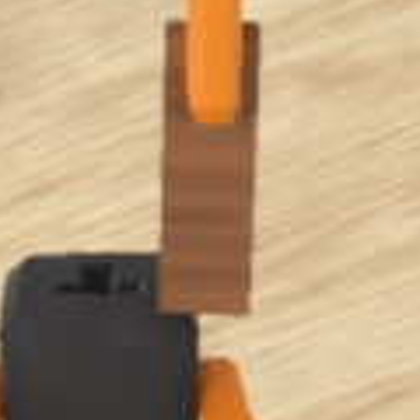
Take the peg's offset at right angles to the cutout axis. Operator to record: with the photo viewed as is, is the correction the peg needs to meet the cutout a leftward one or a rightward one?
Leftward
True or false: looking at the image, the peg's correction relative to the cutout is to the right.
False
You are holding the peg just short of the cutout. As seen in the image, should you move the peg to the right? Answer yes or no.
No
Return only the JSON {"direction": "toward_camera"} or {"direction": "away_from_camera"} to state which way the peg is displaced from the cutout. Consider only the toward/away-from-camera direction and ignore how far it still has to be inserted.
{"direction": "toward_camera"}
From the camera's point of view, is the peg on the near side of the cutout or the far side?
The near side.
